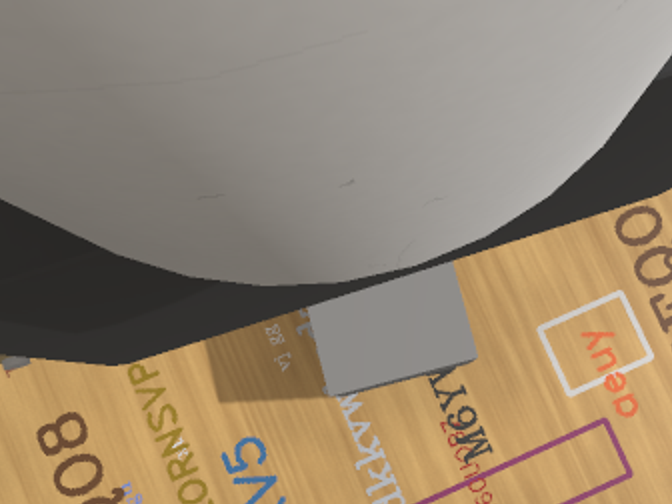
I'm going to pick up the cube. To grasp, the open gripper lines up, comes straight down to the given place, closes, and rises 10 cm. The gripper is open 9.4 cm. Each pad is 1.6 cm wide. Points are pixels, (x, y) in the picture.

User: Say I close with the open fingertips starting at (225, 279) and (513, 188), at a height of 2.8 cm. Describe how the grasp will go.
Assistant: It's held firmly, and lifts cleanly.
